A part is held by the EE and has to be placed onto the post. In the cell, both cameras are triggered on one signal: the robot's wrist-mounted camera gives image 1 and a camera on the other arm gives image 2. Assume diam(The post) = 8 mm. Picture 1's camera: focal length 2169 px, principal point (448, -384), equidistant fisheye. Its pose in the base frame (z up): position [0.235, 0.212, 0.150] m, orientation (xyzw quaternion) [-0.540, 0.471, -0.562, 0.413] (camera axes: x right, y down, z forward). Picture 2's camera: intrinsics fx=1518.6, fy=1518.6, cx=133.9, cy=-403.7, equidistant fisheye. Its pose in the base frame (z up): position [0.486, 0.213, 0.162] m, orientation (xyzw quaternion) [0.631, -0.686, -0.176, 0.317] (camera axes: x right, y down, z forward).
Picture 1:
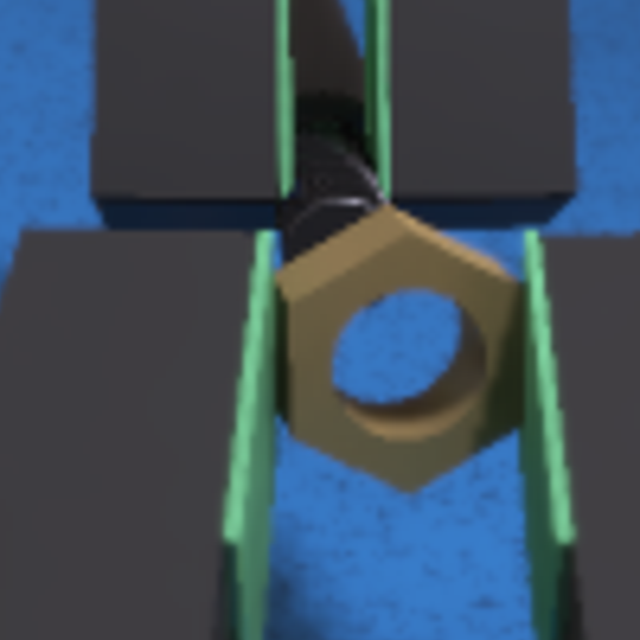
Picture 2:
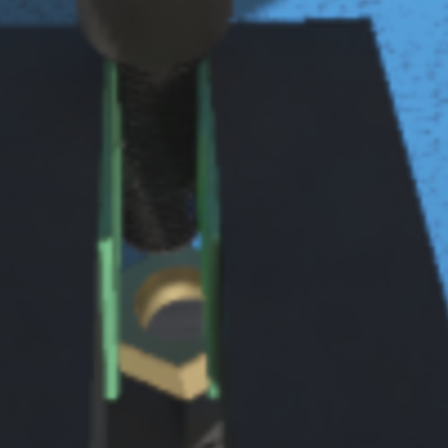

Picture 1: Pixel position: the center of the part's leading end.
(386, 331)

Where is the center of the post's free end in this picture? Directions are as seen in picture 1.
(342, 257)

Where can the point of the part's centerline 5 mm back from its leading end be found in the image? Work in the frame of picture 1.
(403, 356)

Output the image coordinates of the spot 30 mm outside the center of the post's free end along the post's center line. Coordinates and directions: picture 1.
(372, 403)

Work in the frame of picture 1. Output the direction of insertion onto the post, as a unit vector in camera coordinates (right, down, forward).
[-0.10, 0.05, 0.99]

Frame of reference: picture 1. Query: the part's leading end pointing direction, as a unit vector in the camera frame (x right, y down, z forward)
[-0.22, 0.05, 0.97]

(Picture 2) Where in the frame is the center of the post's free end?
(159, 219)

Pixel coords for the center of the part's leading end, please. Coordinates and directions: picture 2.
(177, 302)

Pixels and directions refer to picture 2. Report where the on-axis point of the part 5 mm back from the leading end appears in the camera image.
(184, 325)

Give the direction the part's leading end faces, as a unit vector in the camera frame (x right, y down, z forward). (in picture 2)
[-0.14, -0.80, -0.58]

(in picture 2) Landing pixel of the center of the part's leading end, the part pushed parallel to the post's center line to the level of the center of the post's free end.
(177, 216)

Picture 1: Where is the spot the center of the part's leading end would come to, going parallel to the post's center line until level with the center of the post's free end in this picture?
(368, 260)

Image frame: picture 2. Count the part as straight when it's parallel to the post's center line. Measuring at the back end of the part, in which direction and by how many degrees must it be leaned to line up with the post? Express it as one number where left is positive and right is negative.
+7°

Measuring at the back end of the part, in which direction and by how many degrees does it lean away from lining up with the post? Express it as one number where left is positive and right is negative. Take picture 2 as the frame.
-7°

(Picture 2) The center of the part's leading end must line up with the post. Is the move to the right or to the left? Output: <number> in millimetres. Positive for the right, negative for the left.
-1.6
